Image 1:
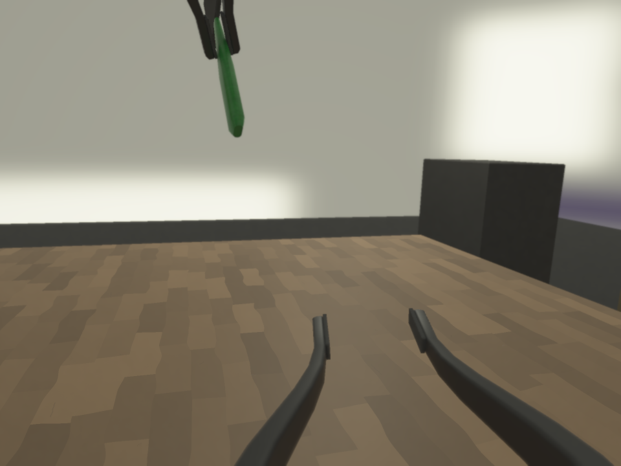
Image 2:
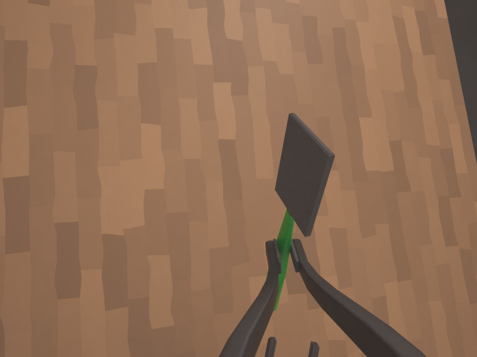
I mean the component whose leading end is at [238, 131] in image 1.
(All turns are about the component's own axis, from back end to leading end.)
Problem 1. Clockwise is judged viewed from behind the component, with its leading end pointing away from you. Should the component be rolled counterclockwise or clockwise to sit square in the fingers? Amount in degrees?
16 degrees clockwise
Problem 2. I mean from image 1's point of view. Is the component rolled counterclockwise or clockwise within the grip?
Clockwise
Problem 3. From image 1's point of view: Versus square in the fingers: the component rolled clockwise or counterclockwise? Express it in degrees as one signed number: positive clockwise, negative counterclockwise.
16
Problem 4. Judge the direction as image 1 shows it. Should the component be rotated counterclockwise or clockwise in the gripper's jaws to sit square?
Counterclockwise
